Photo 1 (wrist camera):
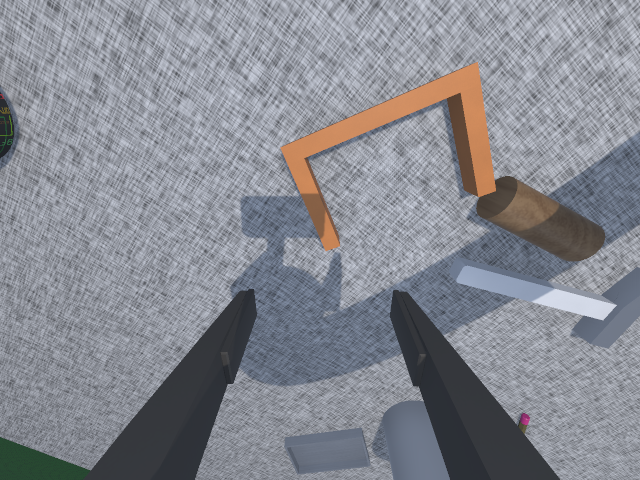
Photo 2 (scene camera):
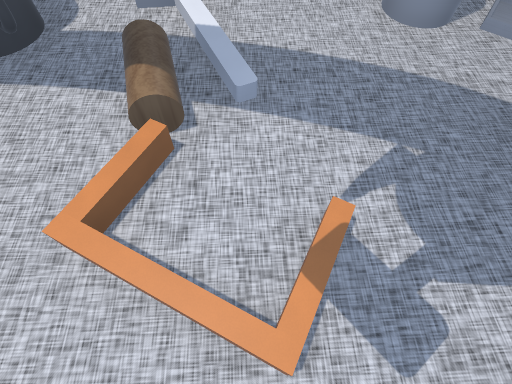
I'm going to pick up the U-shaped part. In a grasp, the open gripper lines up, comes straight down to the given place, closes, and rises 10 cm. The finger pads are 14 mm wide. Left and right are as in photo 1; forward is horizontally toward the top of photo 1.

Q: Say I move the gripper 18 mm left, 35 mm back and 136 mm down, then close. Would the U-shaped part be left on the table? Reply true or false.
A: true

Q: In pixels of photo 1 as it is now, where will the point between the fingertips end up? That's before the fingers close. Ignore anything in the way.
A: (304, 244)

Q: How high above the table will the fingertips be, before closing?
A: 9 mm
